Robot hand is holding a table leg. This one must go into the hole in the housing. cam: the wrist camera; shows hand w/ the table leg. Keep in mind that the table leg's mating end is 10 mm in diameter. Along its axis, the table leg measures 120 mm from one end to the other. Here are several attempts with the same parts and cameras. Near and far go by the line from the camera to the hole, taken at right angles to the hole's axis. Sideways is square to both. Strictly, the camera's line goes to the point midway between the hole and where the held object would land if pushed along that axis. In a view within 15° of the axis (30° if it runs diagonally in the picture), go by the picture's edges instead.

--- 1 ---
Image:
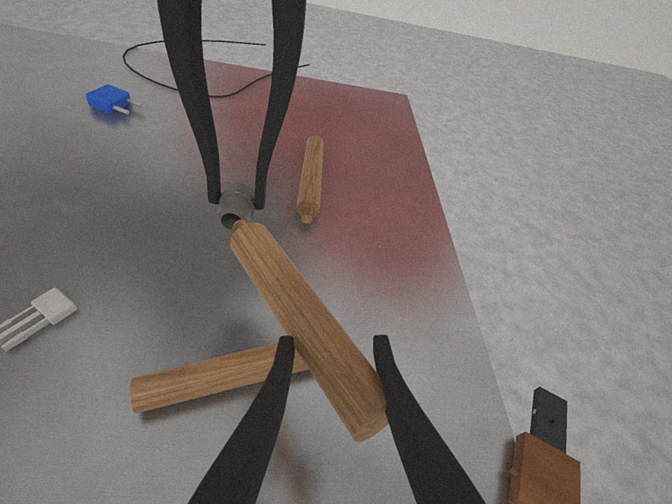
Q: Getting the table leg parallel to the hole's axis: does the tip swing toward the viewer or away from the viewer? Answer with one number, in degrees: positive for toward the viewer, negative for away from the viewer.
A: 15

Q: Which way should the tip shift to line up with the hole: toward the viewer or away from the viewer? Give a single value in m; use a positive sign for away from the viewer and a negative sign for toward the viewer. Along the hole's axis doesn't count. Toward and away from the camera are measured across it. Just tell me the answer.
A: 0.0025

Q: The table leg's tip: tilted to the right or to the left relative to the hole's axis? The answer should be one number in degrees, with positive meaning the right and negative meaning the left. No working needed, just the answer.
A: -28
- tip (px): (240, 226)
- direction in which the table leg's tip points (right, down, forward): [-0.53, -0.54, 0.66]

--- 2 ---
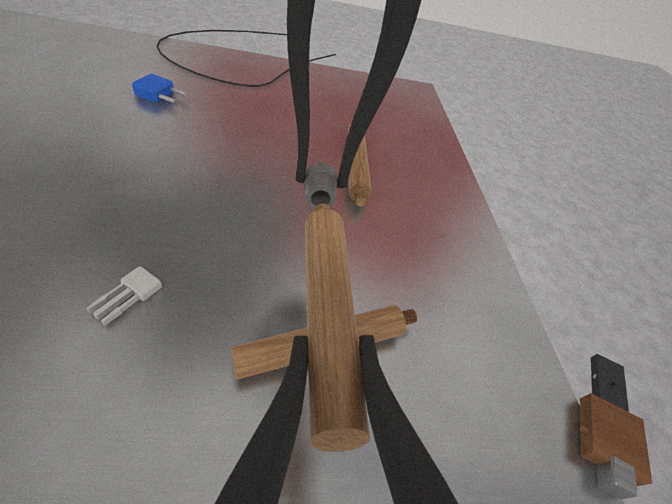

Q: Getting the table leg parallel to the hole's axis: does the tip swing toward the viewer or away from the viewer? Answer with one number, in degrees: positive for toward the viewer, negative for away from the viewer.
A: 2

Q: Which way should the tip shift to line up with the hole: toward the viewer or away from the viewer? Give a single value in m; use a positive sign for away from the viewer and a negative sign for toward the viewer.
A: -0.0014

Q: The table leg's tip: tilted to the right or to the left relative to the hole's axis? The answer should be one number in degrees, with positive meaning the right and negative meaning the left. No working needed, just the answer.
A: -2
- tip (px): (323, 210)
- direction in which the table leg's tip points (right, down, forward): [-0.06, -0.65, 0.76]

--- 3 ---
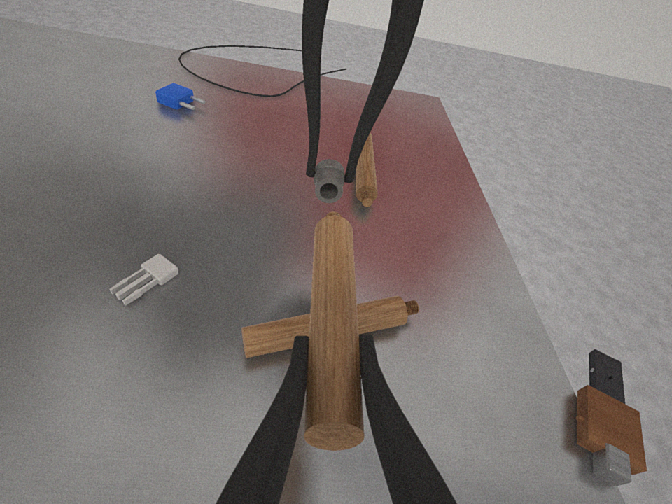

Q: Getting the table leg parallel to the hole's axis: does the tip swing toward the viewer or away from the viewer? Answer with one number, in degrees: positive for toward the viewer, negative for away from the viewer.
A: 3

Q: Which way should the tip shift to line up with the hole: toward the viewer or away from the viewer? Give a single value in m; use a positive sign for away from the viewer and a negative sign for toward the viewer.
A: -0.0024

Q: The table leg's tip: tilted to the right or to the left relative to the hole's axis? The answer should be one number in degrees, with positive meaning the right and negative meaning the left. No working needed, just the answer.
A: 0
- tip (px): (333, 218)
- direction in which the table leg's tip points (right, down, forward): [0.00, -0.60, 0.80]

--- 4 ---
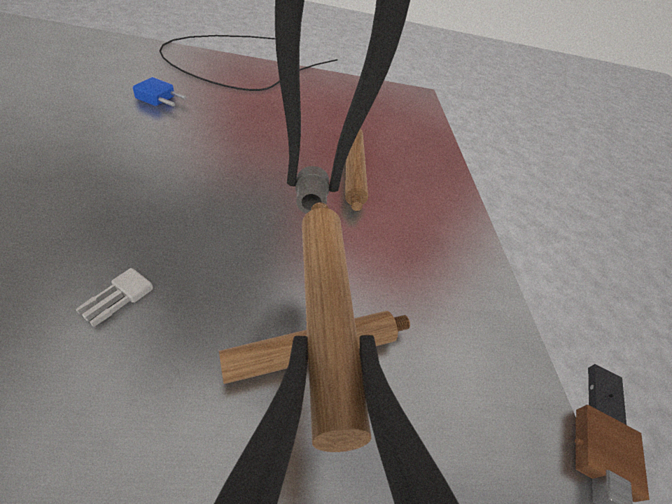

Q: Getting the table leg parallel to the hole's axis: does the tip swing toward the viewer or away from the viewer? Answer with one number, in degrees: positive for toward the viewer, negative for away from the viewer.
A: 0

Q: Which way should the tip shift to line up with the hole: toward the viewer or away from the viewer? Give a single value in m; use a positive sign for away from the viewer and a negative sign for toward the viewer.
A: 0.0004

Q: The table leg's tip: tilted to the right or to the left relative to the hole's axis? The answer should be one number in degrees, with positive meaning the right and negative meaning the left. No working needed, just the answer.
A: -4
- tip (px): (319, 209)
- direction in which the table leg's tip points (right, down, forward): [-0.08, -0.66, 0.75]

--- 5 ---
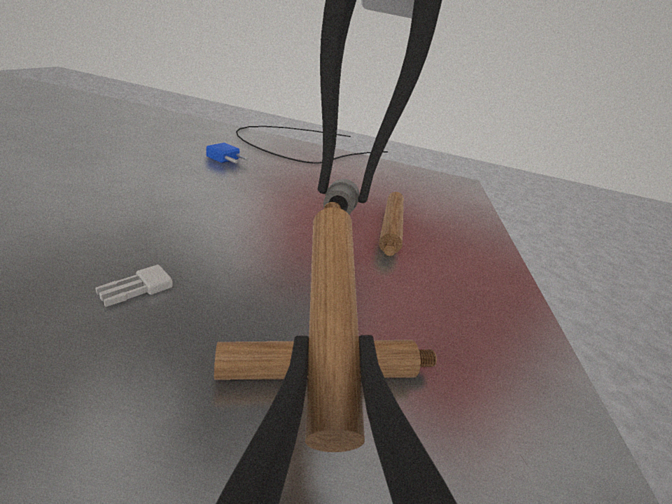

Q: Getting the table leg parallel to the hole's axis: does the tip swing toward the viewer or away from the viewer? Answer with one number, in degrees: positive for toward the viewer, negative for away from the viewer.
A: -13

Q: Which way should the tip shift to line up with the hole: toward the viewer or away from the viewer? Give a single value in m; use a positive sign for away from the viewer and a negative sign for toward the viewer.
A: -0.0010

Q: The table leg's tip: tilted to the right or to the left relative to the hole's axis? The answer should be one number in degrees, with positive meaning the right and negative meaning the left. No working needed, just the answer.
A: -16
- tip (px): (332, 208)
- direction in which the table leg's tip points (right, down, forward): [-0.01, -0.66, 0.75]

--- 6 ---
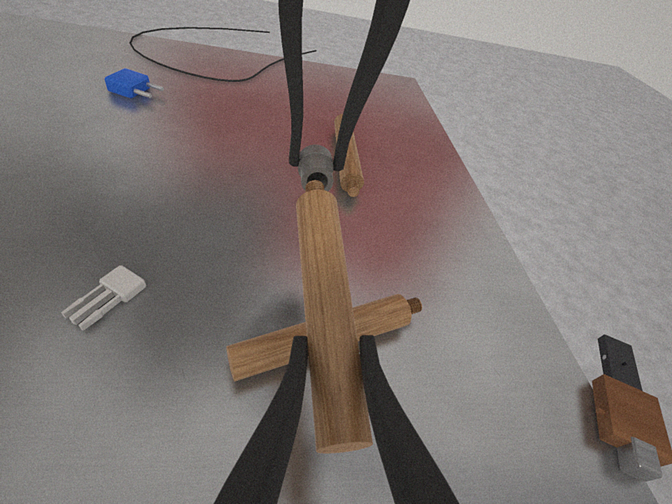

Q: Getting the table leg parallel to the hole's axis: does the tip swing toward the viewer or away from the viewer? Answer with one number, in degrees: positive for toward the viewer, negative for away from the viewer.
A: -11

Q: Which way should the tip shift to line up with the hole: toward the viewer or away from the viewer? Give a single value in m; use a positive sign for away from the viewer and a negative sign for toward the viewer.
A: 0.0009

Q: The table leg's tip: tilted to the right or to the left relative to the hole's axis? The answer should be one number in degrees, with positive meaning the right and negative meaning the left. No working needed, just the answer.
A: -1
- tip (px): (314, 187)
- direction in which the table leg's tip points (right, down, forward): [-0.11, -0.78, 0.61]

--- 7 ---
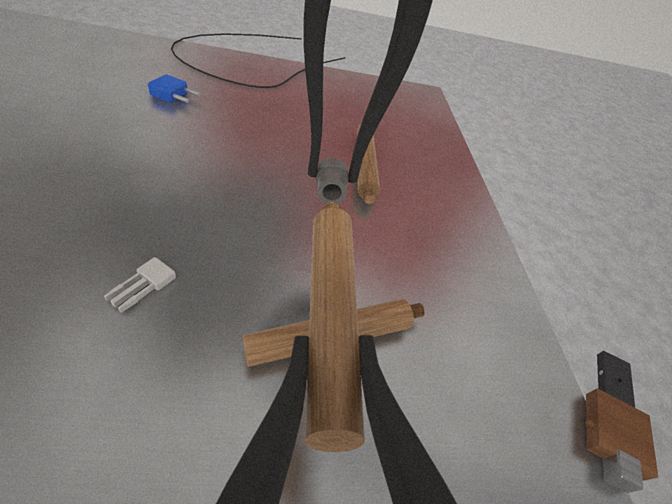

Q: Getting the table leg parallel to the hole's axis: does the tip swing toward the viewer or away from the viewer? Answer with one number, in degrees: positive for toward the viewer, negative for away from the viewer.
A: 0

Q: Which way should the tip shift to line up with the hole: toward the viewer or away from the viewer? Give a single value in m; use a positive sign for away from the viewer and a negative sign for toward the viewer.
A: 0.0000

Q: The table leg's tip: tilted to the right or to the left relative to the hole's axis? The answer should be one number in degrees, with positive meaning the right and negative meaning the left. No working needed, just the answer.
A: 0
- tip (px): (332, 208)
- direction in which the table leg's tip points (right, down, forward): [-0.01, -0.66, 0.75]

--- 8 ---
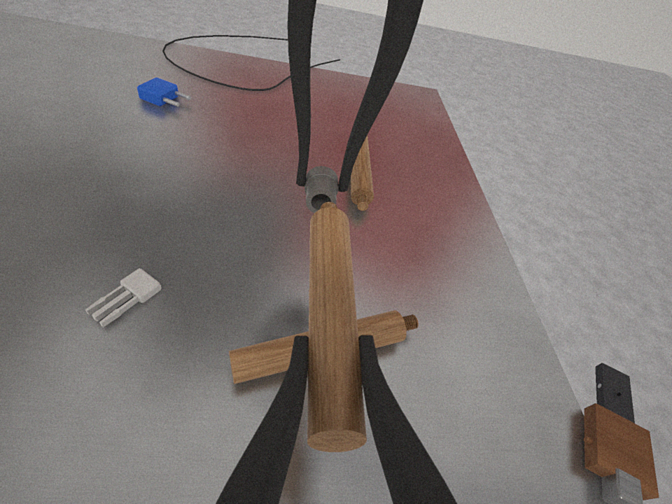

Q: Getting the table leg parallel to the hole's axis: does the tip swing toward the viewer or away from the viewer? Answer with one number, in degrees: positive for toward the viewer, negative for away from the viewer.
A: 0

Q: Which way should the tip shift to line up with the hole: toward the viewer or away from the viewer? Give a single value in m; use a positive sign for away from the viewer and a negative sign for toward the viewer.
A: 0.0005

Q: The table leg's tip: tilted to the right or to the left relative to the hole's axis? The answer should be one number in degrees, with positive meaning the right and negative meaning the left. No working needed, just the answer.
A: -1
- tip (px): (328, 208)
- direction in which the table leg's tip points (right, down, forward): [-0.03, -0.66, 0.75]
